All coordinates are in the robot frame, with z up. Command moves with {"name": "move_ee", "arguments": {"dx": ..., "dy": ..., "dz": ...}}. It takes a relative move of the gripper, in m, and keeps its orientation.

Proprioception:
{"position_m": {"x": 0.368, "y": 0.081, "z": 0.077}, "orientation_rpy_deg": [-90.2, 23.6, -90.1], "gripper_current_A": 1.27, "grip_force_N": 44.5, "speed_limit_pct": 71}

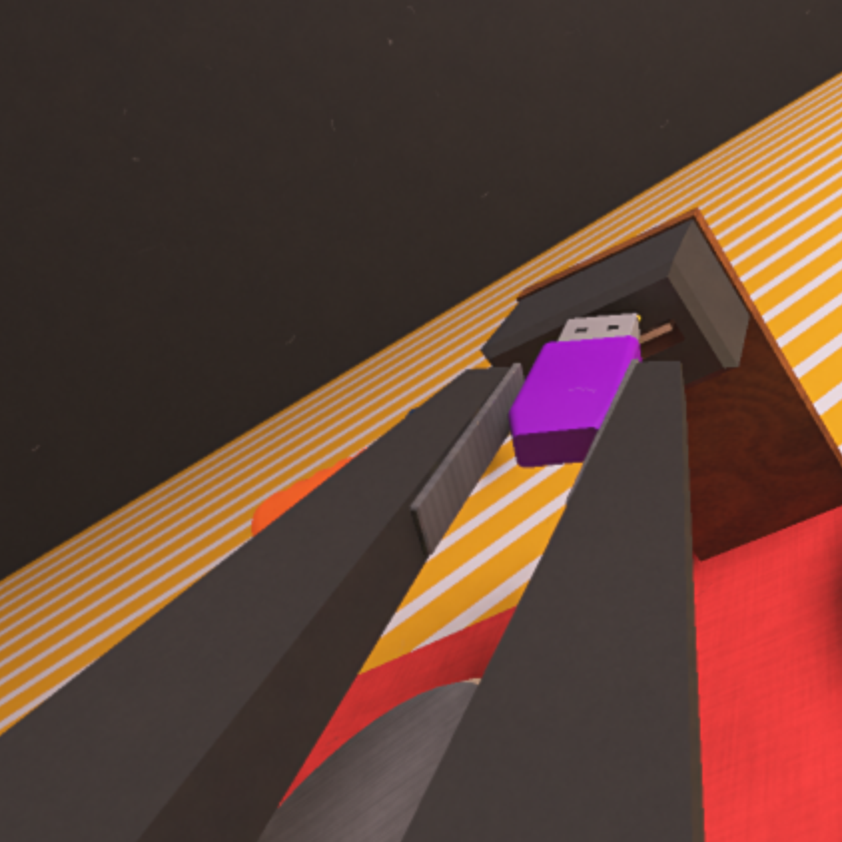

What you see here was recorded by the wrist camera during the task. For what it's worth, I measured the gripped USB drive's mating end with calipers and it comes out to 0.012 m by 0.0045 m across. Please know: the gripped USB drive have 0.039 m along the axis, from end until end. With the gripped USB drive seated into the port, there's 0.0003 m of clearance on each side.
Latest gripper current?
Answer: 1.27 A
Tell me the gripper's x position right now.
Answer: 0.368
